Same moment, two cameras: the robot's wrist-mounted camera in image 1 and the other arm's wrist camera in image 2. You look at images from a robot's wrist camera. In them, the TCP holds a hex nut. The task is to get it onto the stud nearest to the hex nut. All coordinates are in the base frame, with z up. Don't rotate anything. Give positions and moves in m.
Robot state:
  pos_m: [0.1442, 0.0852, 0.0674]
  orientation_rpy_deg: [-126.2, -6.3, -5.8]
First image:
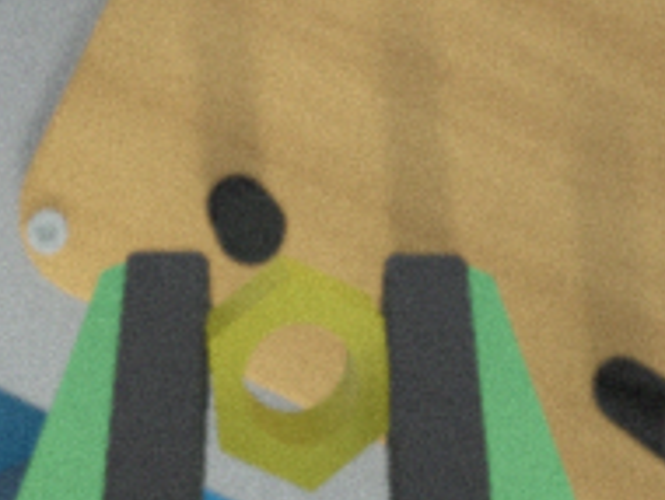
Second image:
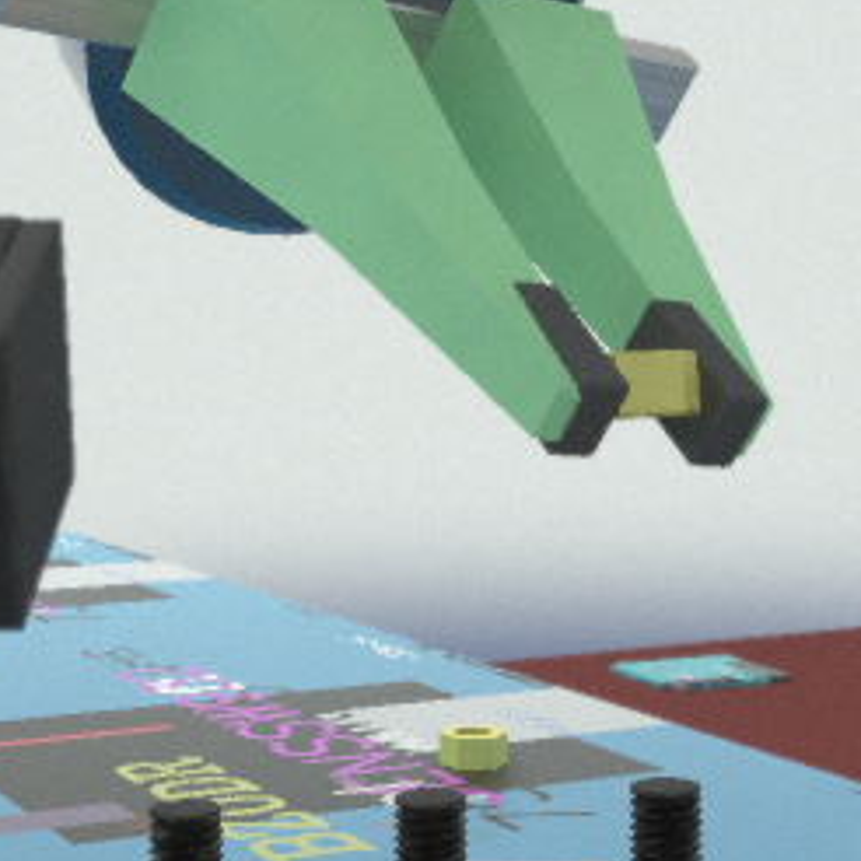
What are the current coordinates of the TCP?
[0.1442, 0.0852, 0.0674]
